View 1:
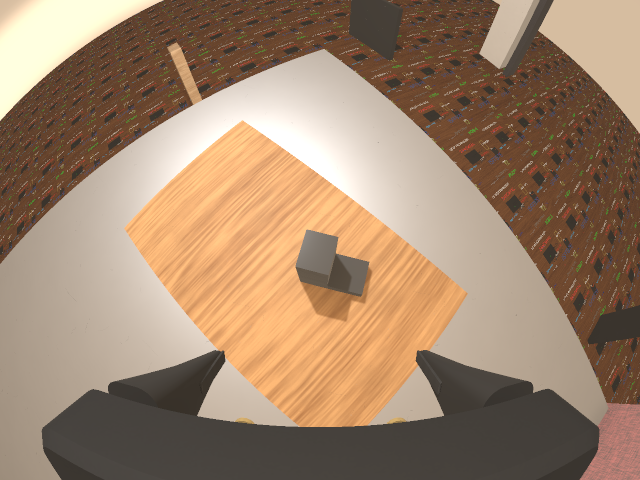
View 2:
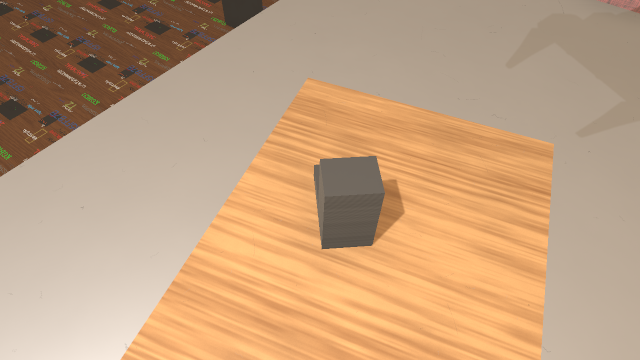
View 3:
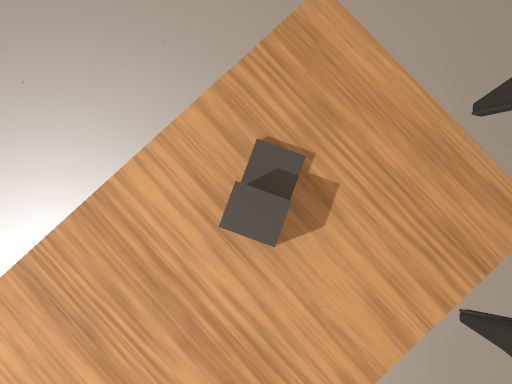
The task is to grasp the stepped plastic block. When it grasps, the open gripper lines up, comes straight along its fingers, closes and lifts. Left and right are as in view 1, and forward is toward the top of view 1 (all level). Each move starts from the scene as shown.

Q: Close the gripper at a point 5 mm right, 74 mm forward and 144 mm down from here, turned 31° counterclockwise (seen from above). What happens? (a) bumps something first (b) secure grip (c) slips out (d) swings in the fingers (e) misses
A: c

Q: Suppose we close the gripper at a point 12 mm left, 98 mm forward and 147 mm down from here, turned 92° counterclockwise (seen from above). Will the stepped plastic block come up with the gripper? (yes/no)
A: yes

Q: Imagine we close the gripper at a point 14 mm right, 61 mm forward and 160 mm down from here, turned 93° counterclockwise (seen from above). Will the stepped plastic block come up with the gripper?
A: No.

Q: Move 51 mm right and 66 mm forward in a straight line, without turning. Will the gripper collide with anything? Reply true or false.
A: false

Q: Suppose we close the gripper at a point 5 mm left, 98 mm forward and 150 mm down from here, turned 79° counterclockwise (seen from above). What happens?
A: It's held firmly, and lifts cleanly.

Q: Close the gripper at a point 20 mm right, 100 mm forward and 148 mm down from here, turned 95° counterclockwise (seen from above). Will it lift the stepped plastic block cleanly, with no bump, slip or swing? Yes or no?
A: No

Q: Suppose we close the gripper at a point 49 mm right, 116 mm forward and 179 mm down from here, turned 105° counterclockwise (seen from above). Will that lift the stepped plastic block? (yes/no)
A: no

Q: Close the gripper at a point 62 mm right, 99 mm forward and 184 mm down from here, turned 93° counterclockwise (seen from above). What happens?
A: The fingers miss it, and close on air.

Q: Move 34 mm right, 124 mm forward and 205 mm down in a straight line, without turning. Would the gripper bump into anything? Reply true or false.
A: true

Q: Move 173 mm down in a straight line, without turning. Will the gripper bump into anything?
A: No.

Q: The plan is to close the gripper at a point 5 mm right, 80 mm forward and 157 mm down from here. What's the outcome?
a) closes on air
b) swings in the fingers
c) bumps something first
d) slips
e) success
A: e
